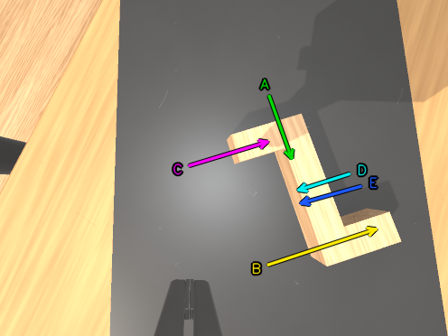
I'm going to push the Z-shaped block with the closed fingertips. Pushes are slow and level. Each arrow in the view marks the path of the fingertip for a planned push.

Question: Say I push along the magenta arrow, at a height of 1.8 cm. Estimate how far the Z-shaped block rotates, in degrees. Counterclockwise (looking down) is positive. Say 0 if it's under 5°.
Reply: -17
